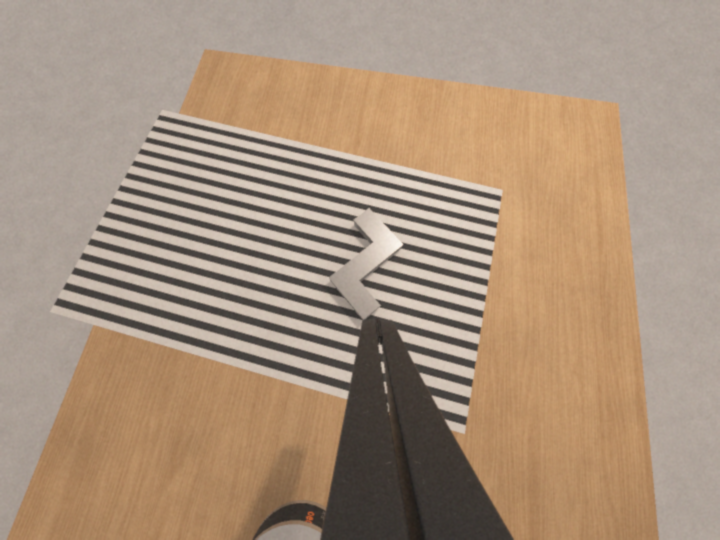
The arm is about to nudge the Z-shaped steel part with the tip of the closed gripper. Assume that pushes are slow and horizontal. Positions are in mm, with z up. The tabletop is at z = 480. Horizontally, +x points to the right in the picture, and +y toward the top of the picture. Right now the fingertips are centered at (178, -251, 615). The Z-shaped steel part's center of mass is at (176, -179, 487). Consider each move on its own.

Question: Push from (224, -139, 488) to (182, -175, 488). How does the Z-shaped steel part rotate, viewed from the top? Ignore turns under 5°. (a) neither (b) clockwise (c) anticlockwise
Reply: a

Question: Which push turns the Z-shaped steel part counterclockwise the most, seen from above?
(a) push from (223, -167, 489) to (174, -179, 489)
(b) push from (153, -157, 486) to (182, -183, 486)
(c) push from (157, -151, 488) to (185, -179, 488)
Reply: (a)

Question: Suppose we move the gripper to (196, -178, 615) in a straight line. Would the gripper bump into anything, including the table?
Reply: No.

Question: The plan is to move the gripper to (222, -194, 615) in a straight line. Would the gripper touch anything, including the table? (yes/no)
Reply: no

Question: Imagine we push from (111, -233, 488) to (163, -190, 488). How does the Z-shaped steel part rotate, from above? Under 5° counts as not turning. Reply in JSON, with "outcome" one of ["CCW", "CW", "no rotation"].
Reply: {"outcome": "no rotation"}

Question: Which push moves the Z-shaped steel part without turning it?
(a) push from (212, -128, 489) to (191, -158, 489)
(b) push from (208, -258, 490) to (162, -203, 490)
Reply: (a)
